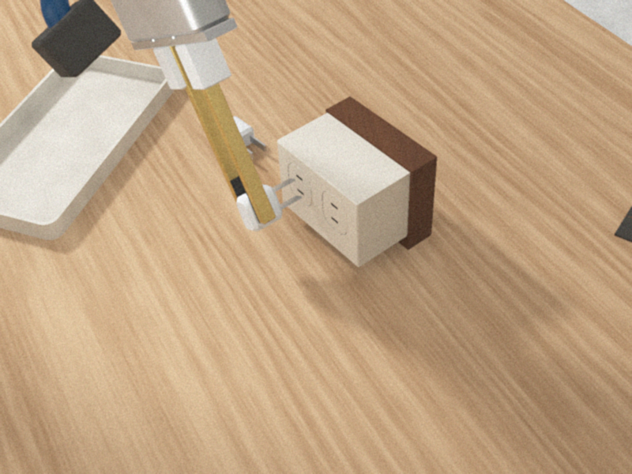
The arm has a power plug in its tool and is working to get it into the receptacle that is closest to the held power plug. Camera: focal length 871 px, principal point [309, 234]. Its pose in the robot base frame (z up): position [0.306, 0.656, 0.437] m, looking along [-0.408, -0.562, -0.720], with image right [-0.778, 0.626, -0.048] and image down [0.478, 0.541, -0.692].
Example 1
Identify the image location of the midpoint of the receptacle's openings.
[299, 184]
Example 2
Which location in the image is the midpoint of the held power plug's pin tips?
[296, 187]
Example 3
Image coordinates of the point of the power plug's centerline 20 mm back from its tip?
[272, 201]
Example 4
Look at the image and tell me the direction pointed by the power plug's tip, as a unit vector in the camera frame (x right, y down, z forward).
[0.78, -0.46, 0.42]
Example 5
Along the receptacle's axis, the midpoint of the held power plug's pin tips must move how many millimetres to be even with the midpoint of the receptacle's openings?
2.6 mm
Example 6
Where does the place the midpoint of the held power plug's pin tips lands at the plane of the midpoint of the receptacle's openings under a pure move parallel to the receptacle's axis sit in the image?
[299, 186]
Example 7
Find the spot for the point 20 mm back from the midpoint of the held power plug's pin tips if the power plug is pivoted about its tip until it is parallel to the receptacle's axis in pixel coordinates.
[272, 201]
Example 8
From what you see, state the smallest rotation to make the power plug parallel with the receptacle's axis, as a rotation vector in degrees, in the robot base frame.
[0, 2, 0]
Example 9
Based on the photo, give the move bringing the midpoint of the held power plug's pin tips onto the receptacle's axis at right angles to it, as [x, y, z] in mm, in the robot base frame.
[0.0, 0.7, 1.6]
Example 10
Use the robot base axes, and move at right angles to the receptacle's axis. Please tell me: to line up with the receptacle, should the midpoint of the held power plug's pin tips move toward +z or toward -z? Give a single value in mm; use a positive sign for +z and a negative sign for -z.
1.6
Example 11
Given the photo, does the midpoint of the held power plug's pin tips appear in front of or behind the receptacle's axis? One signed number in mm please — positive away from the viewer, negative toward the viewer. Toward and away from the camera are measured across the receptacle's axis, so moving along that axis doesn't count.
1.6
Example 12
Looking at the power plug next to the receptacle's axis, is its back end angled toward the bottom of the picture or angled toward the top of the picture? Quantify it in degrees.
1° up
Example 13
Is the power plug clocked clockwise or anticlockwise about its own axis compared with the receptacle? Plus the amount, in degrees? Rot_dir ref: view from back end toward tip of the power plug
30° anticlockwise
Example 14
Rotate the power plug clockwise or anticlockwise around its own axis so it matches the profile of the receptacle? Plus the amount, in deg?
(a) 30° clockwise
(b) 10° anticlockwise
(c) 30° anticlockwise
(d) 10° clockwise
a
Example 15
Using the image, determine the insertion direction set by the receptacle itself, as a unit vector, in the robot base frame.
[-1.00, 0.00, 0.00]
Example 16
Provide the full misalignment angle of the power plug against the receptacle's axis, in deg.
2
